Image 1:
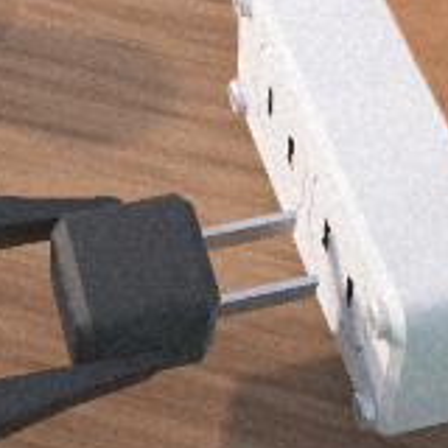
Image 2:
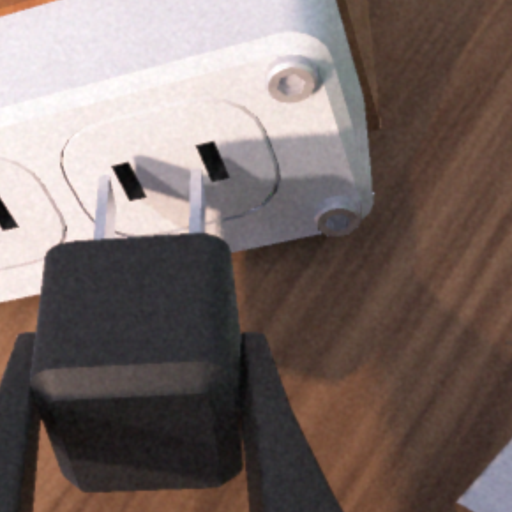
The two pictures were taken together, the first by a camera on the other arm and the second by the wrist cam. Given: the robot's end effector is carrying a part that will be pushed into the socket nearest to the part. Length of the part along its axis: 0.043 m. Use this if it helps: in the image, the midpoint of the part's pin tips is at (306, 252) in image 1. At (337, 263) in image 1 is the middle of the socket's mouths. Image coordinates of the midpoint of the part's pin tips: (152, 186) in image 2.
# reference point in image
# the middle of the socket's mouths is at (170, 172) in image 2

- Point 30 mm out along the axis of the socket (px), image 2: (164, 337)
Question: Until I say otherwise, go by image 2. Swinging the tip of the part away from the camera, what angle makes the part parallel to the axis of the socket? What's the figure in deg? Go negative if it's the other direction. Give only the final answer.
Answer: 0
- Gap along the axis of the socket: 5.4 mm
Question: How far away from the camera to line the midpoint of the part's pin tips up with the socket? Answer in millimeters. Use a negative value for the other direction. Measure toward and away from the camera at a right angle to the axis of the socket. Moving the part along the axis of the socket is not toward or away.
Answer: 2.4
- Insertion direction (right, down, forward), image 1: [0.96, -0.20, 0.22]
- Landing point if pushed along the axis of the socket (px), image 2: (154, 158)
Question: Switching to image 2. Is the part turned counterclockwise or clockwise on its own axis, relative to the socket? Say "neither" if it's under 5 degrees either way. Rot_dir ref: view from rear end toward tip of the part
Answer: Clockwise
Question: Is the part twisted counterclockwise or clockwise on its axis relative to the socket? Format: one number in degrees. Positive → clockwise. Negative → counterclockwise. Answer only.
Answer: 12
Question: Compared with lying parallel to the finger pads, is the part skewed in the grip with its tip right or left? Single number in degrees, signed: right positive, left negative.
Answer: 2
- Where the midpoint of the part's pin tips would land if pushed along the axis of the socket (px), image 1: (336, 246)
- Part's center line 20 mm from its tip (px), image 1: (195, 276)
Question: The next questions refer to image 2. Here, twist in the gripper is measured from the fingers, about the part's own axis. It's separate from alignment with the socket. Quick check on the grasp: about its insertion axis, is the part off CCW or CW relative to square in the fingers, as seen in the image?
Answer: CCW
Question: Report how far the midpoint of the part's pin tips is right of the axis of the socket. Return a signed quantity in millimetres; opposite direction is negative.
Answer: -2.4
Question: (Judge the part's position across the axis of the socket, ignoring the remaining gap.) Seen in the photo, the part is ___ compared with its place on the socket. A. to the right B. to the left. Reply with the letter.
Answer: B
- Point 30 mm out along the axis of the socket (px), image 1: (171, 299)
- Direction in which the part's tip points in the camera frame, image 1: [0.96, -0.20, 0.22]
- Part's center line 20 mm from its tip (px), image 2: (147, 296)
